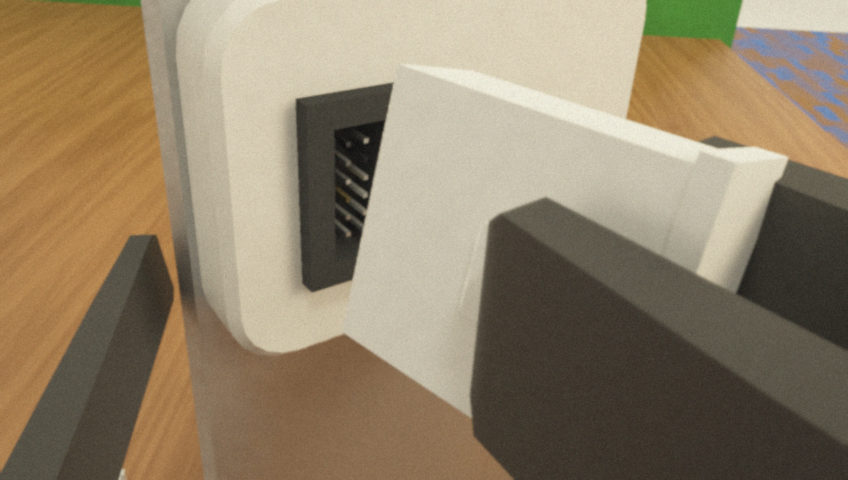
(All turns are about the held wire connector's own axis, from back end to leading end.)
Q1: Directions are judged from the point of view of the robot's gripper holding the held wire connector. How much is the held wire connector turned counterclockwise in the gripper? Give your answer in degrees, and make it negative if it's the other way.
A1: -14
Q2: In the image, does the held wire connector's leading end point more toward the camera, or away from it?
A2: Away
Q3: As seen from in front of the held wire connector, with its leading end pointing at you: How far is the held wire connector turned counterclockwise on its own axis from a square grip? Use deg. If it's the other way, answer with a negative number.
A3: +14
